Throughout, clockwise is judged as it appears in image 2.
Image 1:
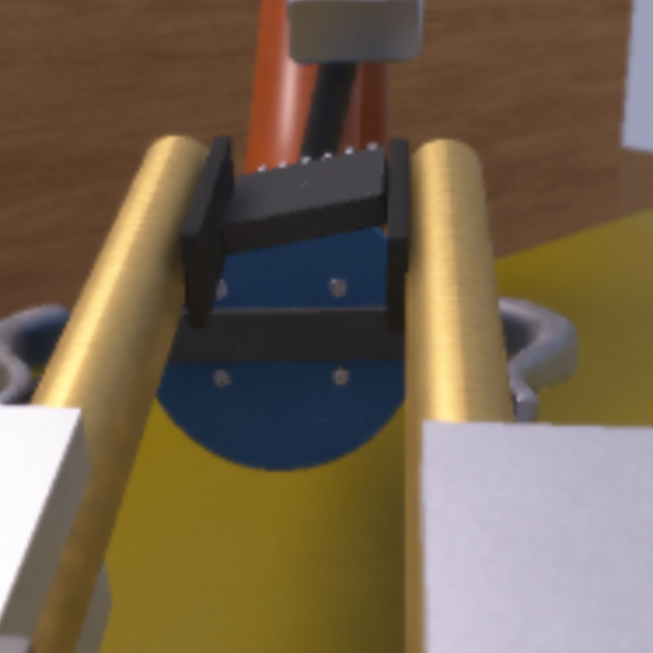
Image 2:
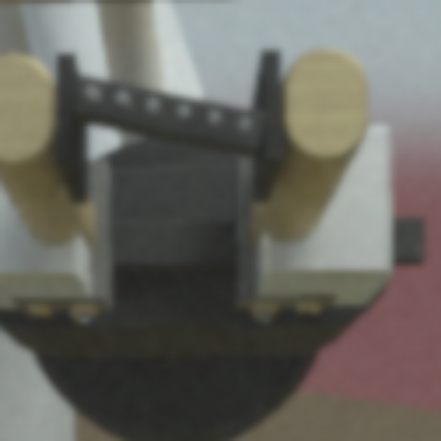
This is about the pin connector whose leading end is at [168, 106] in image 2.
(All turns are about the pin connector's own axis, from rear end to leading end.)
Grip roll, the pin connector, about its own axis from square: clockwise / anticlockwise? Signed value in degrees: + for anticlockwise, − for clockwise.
-13
